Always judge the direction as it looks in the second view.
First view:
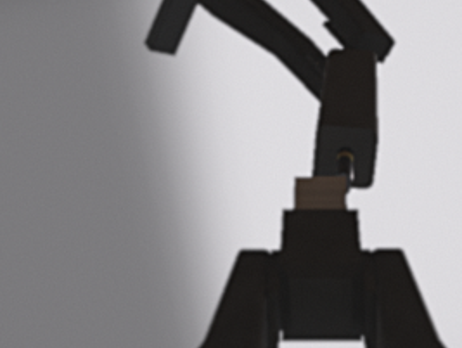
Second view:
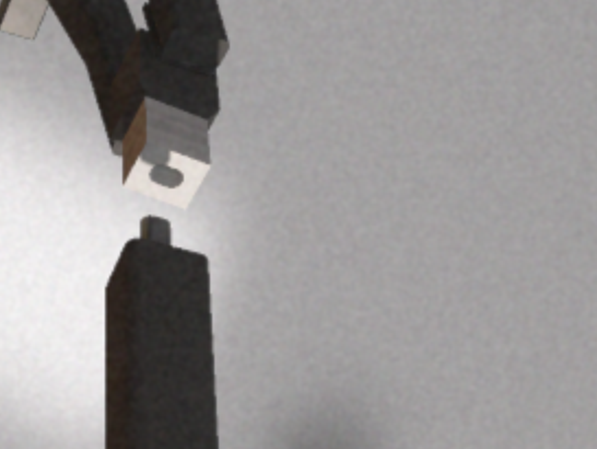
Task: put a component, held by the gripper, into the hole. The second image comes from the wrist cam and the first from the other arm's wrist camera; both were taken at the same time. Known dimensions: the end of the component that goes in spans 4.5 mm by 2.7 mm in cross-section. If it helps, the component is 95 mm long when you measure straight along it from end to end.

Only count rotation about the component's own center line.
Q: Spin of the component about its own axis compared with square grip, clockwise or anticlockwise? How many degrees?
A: 21° clockwise
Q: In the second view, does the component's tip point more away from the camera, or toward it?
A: Away
